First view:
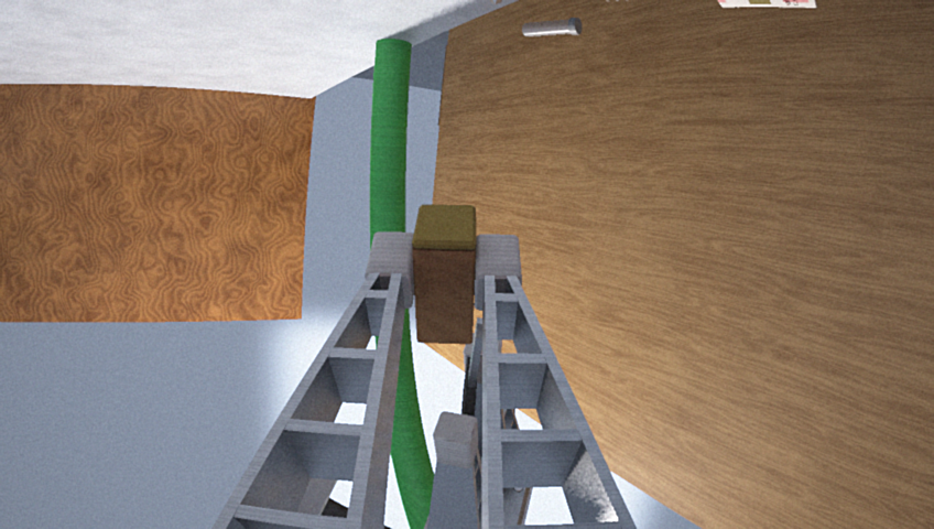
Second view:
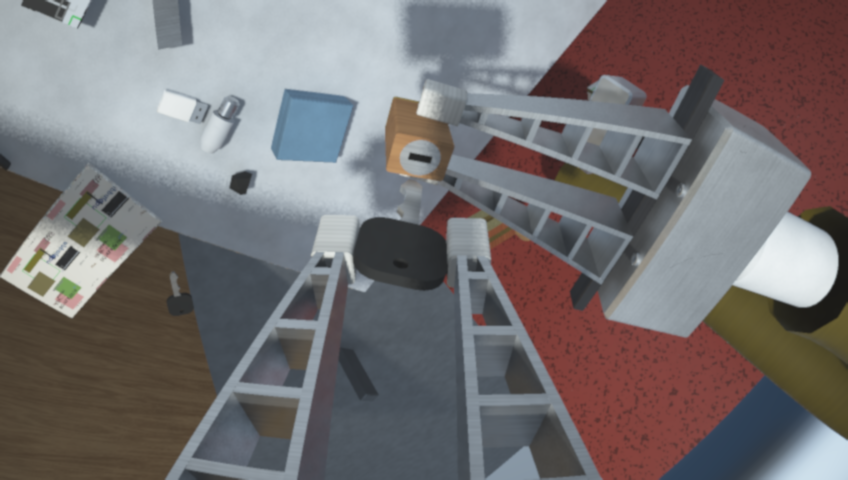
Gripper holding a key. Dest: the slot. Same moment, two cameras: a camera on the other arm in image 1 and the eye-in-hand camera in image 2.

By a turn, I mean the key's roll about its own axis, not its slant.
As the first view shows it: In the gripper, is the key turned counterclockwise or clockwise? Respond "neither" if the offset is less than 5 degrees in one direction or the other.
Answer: Counterclockwise
